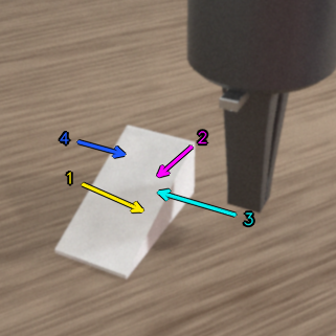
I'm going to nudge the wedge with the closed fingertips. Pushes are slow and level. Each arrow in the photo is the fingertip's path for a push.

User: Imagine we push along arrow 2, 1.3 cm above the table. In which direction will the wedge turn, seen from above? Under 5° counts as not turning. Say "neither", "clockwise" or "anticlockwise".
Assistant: neither
